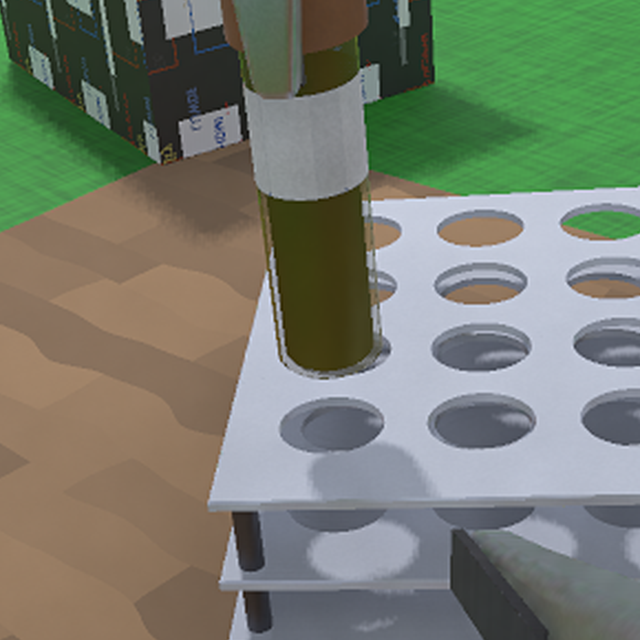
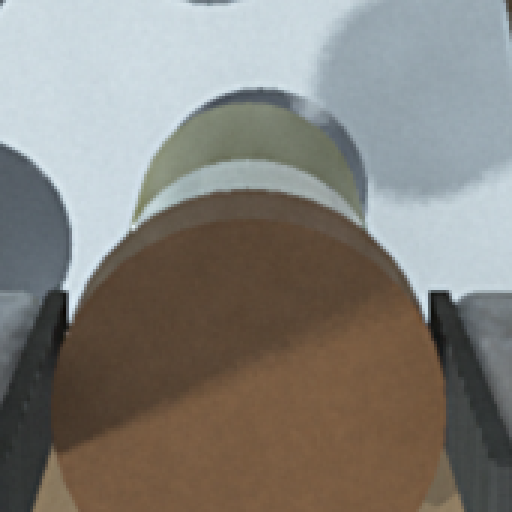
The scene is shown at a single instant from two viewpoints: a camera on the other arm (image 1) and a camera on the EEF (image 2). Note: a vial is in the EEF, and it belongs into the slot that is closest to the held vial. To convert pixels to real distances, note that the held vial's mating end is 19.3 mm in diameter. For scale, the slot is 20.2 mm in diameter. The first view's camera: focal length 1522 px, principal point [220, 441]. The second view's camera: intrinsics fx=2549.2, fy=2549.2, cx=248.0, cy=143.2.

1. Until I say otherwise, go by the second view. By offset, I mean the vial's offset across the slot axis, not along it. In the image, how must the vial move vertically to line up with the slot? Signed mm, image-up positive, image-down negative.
-1.1 mm
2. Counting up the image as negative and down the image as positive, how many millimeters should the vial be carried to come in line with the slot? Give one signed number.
+1.1 mm
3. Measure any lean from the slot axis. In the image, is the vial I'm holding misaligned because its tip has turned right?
No
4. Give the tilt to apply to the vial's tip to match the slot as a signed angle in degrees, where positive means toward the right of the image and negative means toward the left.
+3°
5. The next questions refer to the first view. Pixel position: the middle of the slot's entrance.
[331, 424]
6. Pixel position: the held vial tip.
[330, 352]
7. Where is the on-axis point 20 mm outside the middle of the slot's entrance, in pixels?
[322, 332]
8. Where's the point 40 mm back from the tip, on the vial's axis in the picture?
[309, 155]
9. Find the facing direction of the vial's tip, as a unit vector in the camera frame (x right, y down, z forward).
[0.13, 0.81, 0.58]
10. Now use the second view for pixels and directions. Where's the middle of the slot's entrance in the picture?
[260, 194]
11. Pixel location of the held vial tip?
[248, 210]
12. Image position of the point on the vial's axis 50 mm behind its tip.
[248, 328]
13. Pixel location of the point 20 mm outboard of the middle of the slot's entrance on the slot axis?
[248, 231]
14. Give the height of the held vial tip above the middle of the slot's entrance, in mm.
15.7 mm
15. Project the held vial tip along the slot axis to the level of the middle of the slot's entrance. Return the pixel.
[258, 183]
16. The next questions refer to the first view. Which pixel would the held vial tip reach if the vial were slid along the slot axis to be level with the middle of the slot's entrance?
[337, 424]
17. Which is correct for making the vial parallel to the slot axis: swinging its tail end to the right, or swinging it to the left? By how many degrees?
Right, 1°
